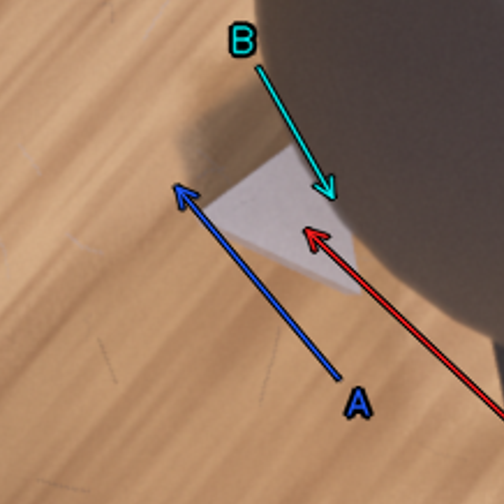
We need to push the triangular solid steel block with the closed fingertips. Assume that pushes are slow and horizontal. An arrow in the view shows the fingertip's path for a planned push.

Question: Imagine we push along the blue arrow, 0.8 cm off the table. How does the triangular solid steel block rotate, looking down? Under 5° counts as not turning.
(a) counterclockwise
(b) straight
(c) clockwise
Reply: c
